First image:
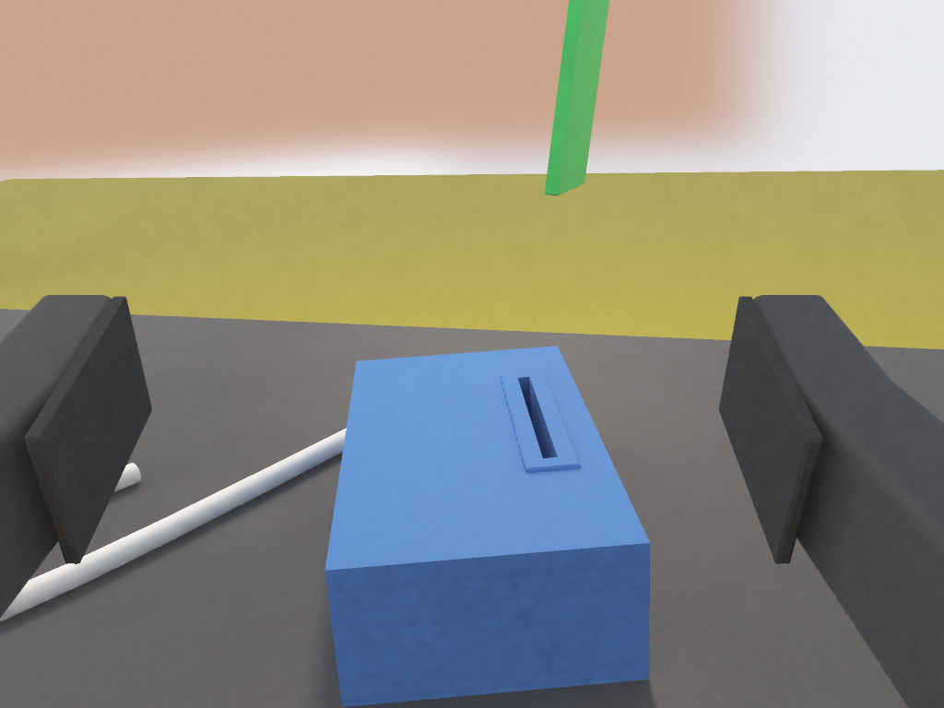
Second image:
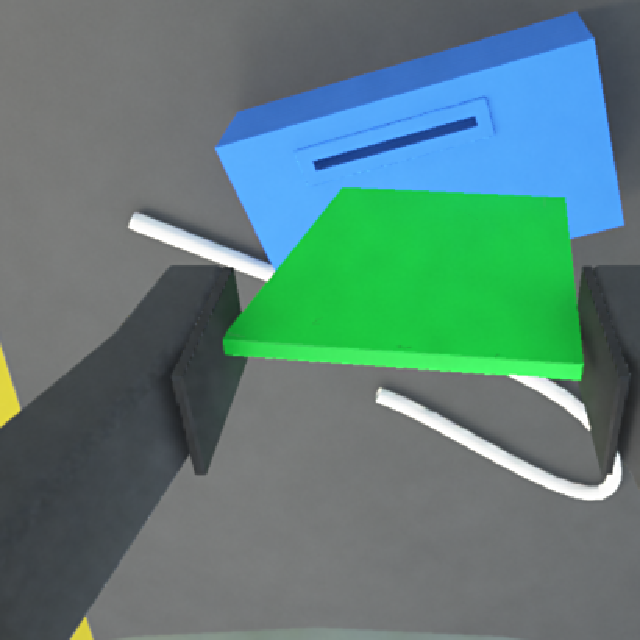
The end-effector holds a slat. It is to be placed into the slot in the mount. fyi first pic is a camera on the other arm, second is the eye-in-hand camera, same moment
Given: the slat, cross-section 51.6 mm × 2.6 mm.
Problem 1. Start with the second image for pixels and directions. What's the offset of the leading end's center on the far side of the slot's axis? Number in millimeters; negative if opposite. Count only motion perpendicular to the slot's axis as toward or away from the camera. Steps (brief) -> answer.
The second image: leading end at [452, 197], slot at [393, 144]
The first image: leading end at [566, 188], slot at [535, 413]
Let g be the gap along the axis, d the offset away from the second image's camera, and s the offset to the right in the second image
s ≈ 15.9 mm
In the second image it looks 10.1 mm out along the axis: 0.38 g + 0.92 d - 0.08 s = 10.1
In the first image it looks 48.1 mm out along the axis: 0.92 g + 0.09 d - 0.39 s = 48.1
Solving: g = 60.2 mm, d = -12.5 mm
=> -12.5
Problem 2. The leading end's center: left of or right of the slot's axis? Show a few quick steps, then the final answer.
Leading end at [452, 197], slot at [393, 144]
Gap along the axis ≈ 60.2 mm
Pushed straight in, it lands at [447, 107]
Its miss has a component of 52.5 px right
Scale that way ≈ 3.31 px/mm
Offset = 52.5 / 3.31 = 15.9 mm
=> Right
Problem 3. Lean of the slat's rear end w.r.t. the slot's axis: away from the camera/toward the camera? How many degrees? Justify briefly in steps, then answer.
Leading end at [452, 197]
50 mm back along its center line: [421, 287]
If it were straight, that would be at [458, 324]
The difference has a component of 32.1 px toward the camera
At about 4.77 px/mm, that's 32.1 / 4.77 = 6.7 mm
Its rear end leans asin(6.7 / 50) = 8° that way, so its leading end points away from the camera
=> Toward, 8°
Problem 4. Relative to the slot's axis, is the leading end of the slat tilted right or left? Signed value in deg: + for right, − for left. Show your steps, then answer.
Leading end at [452, 197]
50 mm back along its center line: [421, 287]
If it were straight, that would be at [458, 324]
The difference has a component of 38.4 px left
At about 5.78 px/mm, that's 38.4 / 5.78 = 6.6 mm
Its rear end leans asin(6.6 / 50) = 8° that way, so its leading end points right
=> 8
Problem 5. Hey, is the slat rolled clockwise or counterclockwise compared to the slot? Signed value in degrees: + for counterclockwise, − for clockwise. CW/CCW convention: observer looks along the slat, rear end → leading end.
-16
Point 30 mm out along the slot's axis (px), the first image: [531, 300]
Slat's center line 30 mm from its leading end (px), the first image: [586, 43]
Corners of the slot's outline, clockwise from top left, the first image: [517, 377], [529, 376], [557, 457], [542, 458]
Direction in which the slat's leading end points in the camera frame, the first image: [-0.11, 0.96, 0.24]
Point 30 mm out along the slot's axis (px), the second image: [389, 186]
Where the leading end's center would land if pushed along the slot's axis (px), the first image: [572, 442]
